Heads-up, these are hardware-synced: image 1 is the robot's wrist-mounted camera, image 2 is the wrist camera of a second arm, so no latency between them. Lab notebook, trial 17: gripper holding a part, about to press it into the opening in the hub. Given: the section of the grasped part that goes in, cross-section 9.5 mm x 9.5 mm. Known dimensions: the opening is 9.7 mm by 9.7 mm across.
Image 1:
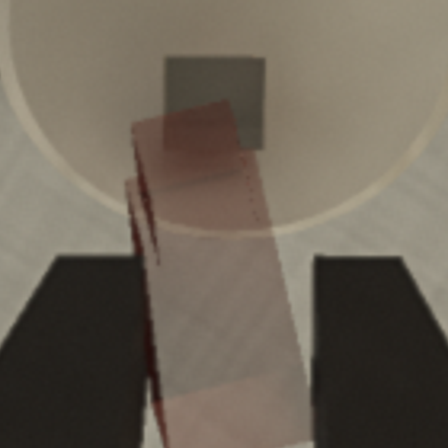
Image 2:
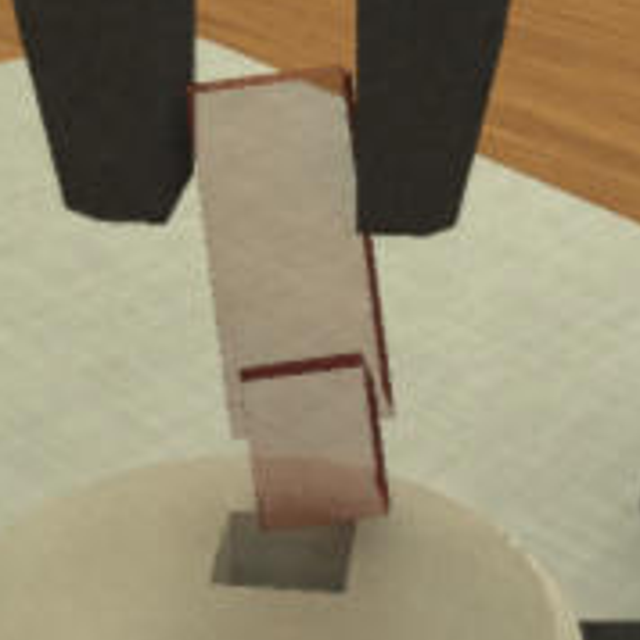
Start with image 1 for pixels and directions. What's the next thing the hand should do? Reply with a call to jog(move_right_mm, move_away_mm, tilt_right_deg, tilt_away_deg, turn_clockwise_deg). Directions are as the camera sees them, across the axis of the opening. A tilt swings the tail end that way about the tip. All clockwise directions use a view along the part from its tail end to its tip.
jog(2.0, -3.9, -10, -11, 12)

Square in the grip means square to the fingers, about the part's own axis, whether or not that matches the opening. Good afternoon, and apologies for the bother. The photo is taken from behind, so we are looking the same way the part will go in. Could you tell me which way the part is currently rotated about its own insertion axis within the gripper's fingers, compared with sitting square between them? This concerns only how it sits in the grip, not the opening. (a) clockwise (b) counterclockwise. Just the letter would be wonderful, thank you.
b

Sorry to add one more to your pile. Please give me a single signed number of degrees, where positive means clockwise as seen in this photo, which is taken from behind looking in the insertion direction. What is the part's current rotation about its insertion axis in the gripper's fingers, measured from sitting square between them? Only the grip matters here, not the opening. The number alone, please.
-11
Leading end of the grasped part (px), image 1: x=189, y=148
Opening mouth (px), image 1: x=213, y=103
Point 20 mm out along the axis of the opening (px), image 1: x=207, y=212
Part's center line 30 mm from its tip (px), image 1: x=233, y=397
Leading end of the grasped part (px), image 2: x=321, y=505
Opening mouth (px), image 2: x=285, y=550
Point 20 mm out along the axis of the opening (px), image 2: x=284, y=300
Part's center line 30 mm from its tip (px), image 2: x=269, y=109
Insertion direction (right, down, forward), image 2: [0.00, 0.96, 0.27]
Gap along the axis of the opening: 1.7 mm
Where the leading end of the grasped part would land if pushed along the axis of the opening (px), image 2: x=321, y=524
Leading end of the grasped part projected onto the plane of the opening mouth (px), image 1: x=190, y=140
